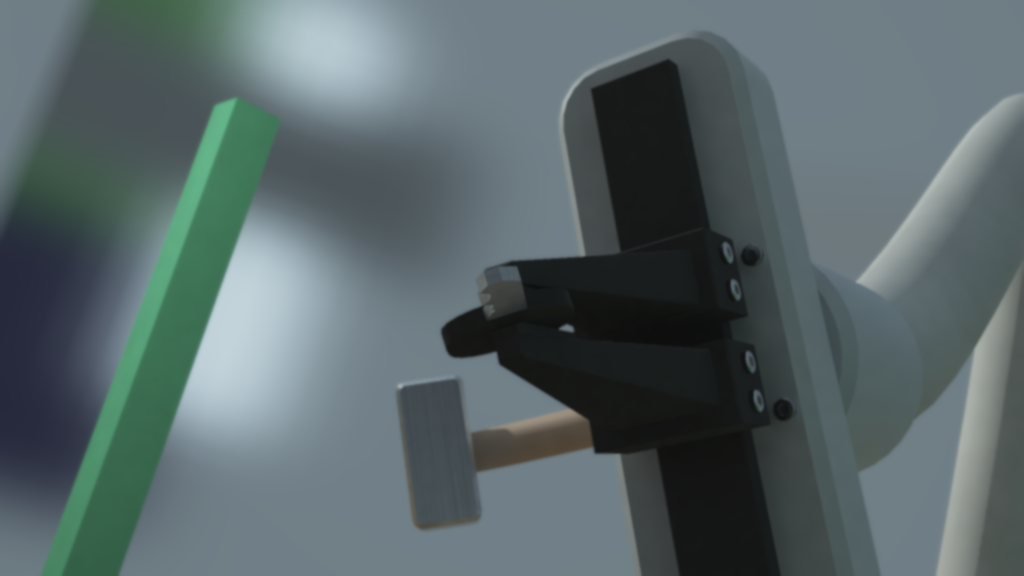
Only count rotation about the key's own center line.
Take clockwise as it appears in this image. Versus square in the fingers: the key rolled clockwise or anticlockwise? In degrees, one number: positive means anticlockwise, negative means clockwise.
9

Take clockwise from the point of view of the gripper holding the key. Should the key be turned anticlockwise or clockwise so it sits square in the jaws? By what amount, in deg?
anticlockwise, 9°

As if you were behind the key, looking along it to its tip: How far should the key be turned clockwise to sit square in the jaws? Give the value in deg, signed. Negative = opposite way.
-9
